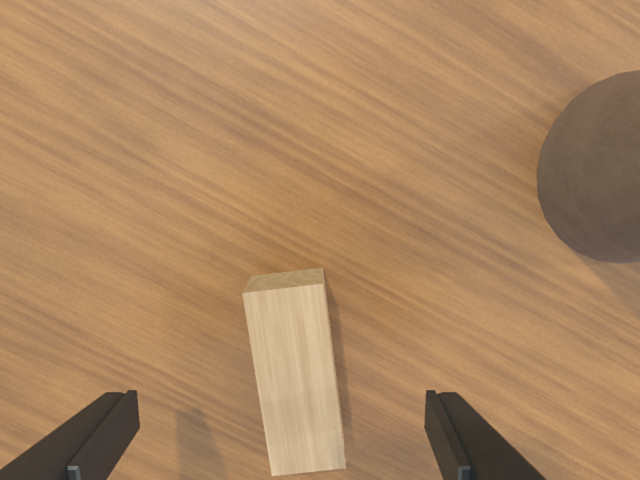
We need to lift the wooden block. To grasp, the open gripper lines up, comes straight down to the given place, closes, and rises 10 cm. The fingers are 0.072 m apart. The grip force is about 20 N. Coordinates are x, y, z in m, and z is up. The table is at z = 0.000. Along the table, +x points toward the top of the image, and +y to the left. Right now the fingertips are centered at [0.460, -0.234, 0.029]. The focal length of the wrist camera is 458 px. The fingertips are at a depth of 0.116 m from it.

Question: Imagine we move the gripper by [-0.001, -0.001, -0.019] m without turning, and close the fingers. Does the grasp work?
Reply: Yes.

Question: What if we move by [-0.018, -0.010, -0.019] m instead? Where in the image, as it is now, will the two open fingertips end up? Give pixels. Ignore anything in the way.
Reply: [201, 428] and [441, 428]
